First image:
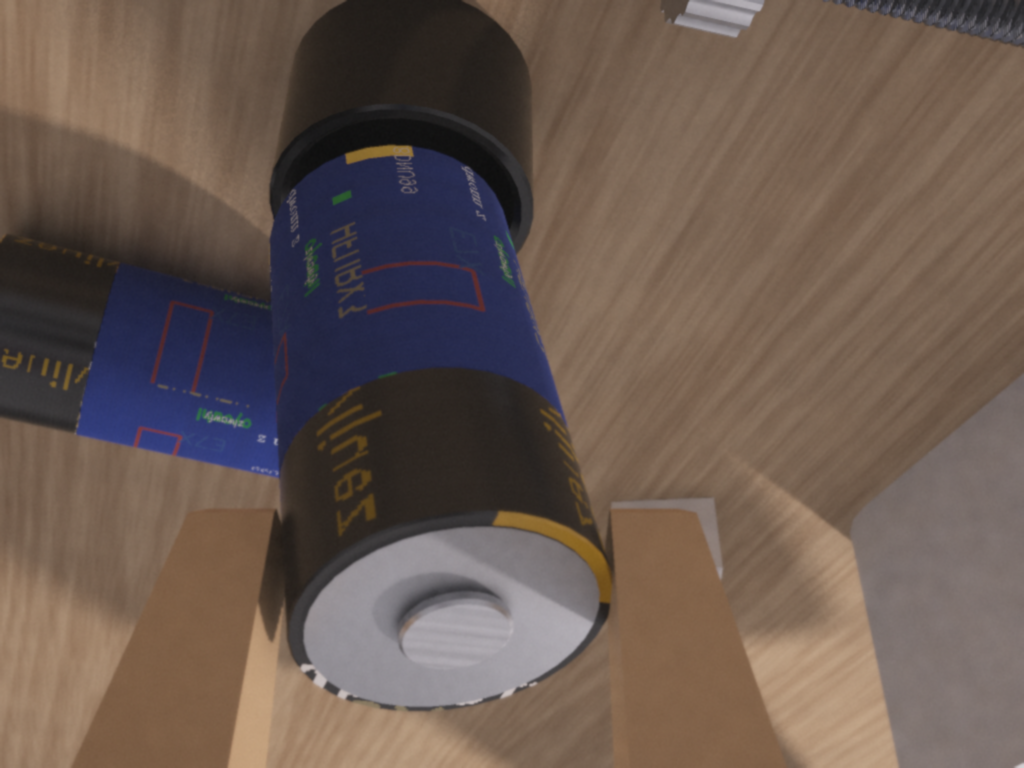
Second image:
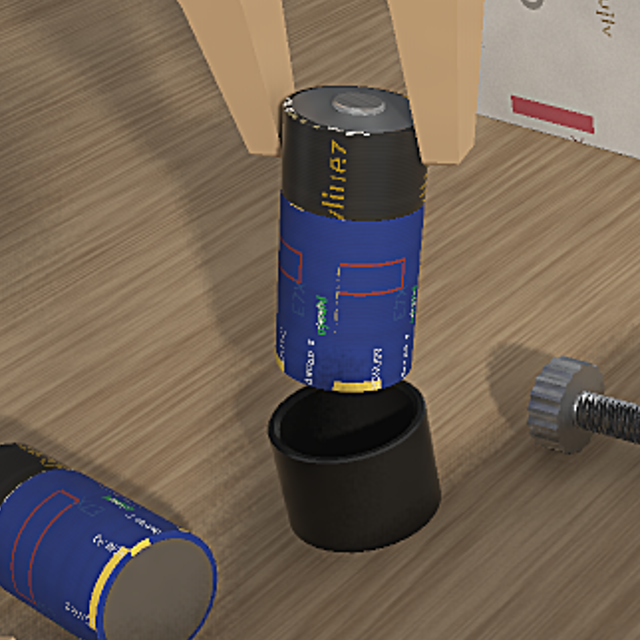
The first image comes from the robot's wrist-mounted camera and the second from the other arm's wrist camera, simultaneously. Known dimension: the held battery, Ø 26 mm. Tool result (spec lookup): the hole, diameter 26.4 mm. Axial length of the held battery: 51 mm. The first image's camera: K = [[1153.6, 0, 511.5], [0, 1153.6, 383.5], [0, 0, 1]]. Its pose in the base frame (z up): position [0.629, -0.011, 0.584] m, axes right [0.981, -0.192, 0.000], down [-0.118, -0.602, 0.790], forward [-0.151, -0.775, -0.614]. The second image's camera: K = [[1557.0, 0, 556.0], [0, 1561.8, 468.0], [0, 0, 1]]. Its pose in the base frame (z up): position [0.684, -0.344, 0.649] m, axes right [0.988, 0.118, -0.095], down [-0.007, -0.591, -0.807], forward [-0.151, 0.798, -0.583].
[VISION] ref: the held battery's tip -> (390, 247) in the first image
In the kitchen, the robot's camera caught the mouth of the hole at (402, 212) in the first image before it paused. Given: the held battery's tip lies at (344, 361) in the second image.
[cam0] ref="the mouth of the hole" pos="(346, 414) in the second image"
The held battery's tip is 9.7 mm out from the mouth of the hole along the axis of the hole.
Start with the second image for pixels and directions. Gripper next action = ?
Tilt the held battery's rear end 13° to the left and 2° nearer to the camera, pivoting on its tip. Move the held battery 1.7 mm to the left and 3.7 mm nearer to the camera. Then slide it straight in.
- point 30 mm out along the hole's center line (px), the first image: (384, 418)
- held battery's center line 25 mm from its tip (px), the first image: (416, 404)
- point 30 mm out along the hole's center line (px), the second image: (317, 278)
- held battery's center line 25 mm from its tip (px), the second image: (350, 240)
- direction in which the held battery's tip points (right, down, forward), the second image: [-0.12, 0.85, 0.51]
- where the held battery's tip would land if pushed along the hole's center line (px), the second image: (352, 403)
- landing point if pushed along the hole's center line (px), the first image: (395, 186)
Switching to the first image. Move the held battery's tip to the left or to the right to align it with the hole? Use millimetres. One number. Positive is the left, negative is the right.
-1.0
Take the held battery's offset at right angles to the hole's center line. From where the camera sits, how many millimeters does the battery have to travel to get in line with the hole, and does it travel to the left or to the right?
1.0 mm, to the right
